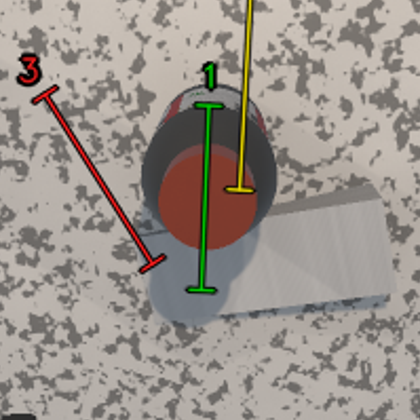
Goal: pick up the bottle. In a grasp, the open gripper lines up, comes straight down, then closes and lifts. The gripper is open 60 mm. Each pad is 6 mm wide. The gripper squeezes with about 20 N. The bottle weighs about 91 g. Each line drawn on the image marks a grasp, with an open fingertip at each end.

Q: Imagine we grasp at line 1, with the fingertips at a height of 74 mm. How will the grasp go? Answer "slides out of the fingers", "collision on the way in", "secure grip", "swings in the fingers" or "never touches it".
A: secure grip
